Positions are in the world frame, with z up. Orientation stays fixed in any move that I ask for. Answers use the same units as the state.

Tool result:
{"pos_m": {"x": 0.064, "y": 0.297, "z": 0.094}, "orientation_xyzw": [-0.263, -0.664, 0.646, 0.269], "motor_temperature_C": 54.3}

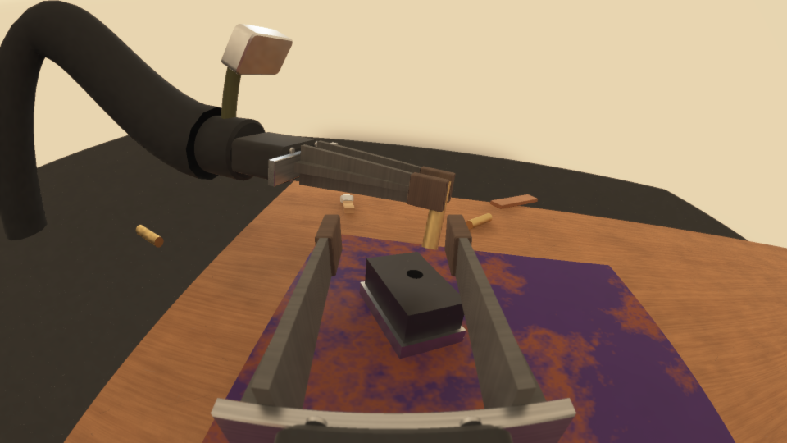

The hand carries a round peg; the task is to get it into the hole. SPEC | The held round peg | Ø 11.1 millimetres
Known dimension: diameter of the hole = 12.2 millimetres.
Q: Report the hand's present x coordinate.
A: 0.064 m
